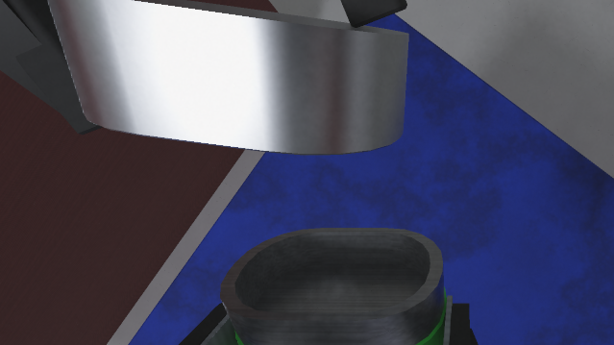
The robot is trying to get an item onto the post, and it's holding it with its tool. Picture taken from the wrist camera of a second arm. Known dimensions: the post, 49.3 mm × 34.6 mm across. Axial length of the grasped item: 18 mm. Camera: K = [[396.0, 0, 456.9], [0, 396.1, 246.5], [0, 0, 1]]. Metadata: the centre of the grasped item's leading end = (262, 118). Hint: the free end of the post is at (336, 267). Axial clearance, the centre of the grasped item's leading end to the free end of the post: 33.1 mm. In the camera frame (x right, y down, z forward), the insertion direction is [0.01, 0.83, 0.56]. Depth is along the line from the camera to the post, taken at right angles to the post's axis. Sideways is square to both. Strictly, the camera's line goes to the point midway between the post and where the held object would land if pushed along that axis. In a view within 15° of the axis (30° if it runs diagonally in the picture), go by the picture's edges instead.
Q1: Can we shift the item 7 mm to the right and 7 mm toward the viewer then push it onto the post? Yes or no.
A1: No. Tilt the item's rear end 9.4 degrees to the left, pivoting on its leading end. Then make that move, and push it straight on.
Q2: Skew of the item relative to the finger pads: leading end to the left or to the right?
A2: left
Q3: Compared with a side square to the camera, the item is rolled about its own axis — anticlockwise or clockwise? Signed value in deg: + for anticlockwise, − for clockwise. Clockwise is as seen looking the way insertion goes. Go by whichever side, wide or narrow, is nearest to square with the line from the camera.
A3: -25.7
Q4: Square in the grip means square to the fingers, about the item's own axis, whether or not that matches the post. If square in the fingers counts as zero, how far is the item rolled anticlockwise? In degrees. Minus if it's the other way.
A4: -0.9
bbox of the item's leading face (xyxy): [85, 92, 402, 155]
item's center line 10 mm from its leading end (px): (256, 61)
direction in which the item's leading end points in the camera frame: [-0.13, 0.87, 0.48]
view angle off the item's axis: 76.8 degrees
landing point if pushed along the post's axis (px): (302, 257)
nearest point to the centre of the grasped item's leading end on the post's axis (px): (303, 124)
